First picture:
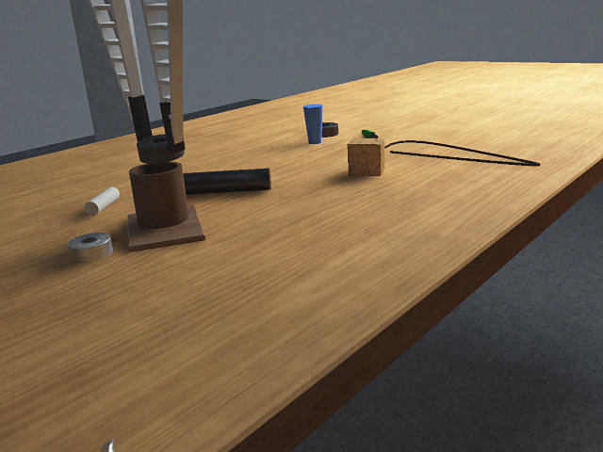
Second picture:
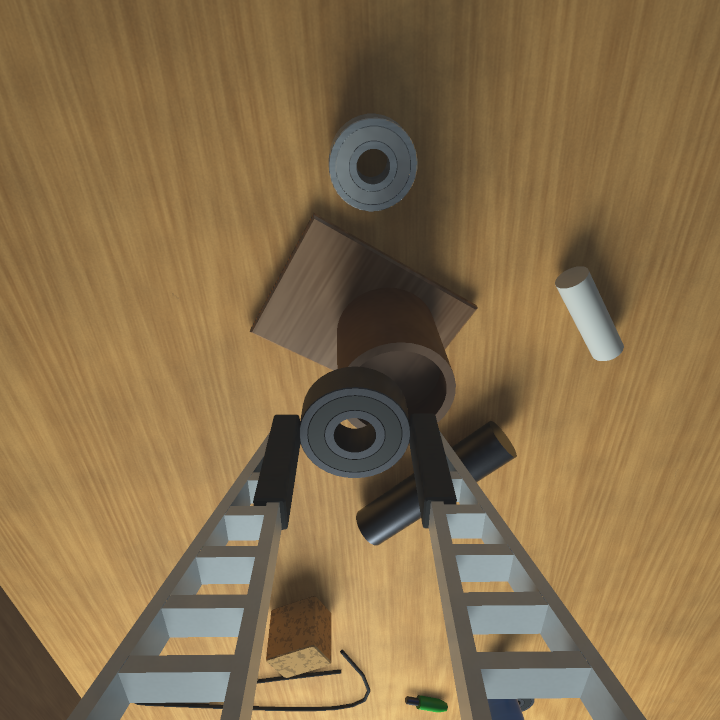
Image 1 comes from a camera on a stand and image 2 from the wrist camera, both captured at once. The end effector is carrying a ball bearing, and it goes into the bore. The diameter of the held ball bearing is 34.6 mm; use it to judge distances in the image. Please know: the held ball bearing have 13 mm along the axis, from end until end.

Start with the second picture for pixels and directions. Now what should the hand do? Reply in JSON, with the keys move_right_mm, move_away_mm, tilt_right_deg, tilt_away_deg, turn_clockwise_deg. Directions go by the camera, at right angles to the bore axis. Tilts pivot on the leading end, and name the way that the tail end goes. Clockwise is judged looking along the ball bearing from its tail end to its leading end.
{"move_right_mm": 15.1, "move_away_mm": 3.7, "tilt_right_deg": 2, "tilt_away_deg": 4, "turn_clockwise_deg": 0}
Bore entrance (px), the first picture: (155, 168)
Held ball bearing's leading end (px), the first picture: (162, 156)
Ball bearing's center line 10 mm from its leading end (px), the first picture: (159, 143)
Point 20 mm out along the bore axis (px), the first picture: (151, 143)
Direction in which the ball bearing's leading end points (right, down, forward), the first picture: [0.09, 0.90, 0.42]
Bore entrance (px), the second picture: (396, 393)
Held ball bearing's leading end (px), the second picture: (354, 412)
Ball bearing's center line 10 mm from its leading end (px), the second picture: (354, 430)
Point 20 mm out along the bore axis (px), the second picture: (403, 430)
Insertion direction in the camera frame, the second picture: [-0.05, -0.53, 0.84]
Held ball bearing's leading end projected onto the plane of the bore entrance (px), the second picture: (353, 390)
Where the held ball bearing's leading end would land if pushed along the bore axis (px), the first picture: (164, 171)
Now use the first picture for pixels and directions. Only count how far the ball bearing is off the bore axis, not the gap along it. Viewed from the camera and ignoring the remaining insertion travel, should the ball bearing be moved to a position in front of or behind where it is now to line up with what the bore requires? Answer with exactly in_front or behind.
behind
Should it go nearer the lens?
No
